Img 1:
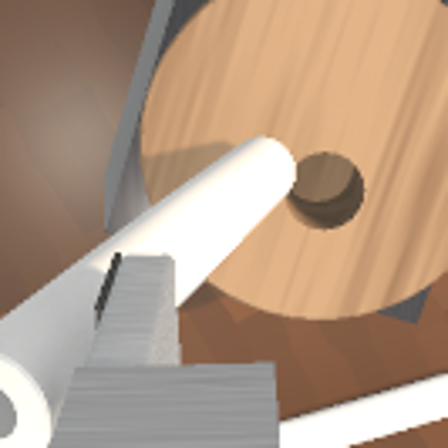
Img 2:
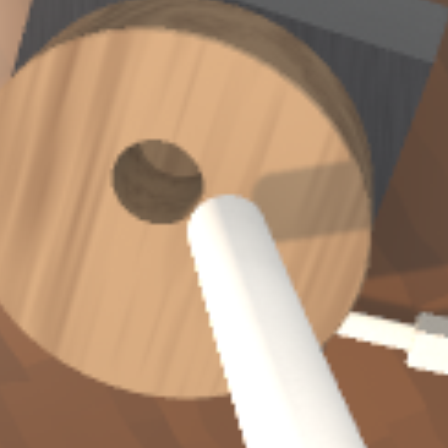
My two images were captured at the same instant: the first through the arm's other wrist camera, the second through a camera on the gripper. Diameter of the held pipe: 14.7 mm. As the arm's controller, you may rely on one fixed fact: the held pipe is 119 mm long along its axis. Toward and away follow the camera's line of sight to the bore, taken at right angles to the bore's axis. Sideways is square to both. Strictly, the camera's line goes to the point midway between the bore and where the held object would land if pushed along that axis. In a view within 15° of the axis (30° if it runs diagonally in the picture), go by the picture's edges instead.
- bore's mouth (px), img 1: (324, 191)
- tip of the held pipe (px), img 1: (262, 170)
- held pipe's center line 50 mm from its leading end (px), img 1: (187, 234)
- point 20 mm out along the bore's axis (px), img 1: (332, 216)
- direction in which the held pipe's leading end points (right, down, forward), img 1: [0.21, -0.37, 0.90]
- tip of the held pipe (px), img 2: (226, 229)
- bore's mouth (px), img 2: (157, 182)
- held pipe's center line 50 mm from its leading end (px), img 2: (276, 371)
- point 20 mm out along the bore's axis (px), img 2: (135, 225)
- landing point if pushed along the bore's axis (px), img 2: (230, 216)
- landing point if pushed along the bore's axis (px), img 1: (261, 163)

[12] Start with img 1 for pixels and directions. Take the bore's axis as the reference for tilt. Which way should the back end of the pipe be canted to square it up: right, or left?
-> It should be canted right.

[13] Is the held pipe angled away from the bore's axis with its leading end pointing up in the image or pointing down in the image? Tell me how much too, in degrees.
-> down, 1 deg

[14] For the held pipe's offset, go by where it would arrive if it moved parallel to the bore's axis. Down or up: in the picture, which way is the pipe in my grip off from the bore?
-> up

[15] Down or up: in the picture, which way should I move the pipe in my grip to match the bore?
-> down

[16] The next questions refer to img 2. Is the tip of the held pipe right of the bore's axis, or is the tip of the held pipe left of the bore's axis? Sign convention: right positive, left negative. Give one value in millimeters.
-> +15

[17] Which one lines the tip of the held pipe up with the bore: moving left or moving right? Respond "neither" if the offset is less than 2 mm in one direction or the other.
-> left
